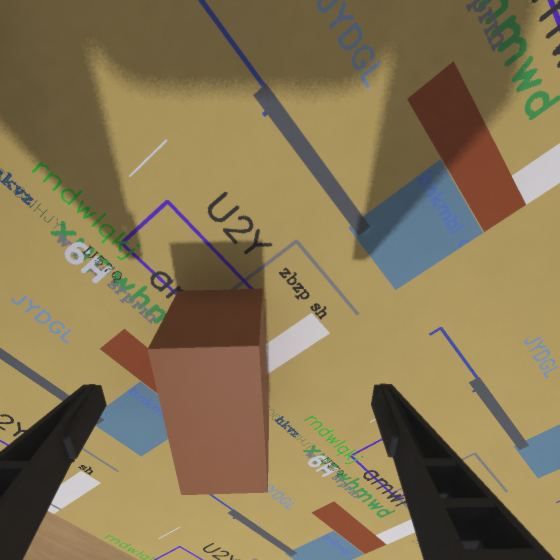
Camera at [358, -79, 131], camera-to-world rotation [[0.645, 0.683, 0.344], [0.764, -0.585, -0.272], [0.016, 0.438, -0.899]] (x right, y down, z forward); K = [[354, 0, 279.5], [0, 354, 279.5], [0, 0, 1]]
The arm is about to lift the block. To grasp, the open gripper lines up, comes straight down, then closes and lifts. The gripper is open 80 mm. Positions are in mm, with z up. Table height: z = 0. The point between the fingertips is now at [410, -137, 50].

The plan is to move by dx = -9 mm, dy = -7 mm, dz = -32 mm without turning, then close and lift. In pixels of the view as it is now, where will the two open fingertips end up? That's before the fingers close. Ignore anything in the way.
[110, 327] and [323, 328]

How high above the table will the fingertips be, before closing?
19 mm

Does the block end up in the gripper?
Yes
